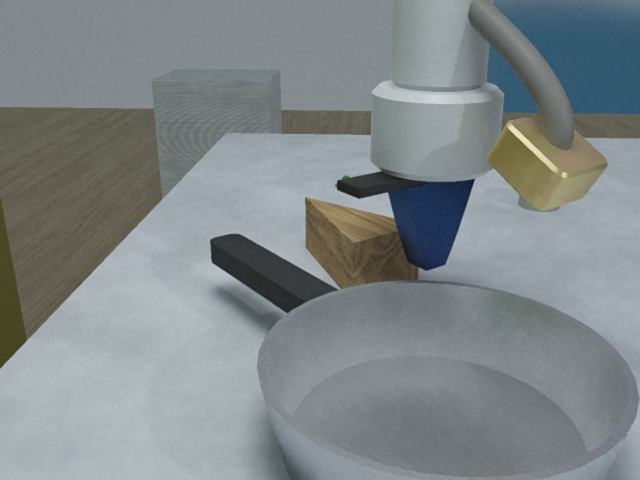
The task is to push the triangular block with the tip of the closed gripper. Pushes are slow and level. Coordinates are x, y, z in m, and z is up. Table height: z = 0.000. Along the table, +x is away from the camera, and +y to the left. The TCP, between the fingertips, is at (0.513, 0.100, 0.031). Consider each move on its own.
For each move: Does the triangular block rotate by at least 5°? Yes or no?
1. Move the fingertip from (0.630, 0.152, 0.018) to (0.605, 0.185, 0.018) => Yes
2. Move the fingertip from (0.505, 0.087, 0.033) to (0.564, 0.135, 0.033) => No
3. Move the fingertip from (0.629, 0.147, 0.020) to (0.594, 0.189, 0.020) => Yes
